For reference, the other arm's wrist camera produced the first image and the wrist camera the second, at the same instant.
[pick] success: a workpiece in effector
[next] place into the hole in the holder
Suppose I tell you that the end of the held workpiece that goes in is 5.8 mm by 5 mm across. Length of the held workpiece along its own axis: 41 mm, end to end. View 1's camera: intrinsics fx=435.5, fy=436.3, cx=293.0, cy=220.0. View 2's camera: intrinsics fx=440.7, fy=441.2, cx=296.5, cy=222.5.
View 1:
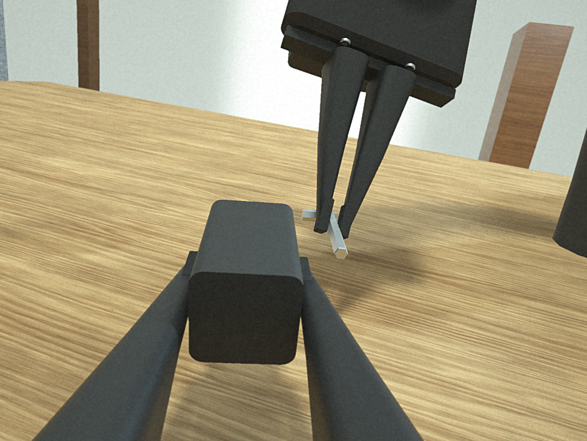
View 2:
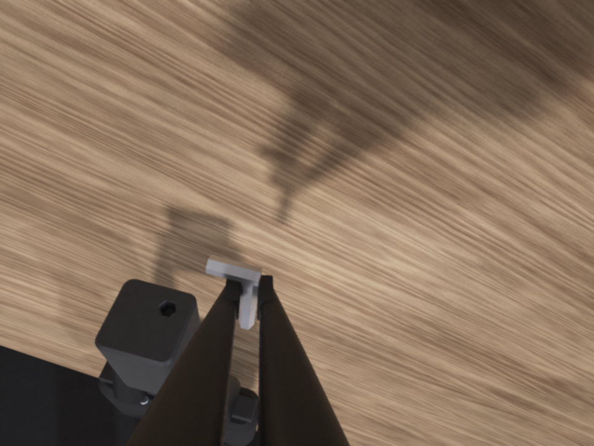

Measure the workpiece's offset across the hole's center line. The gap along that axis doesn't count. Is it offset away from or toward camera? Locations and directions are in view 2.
Toward

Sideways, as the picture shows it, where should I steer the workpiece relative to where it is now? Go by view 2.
Further left
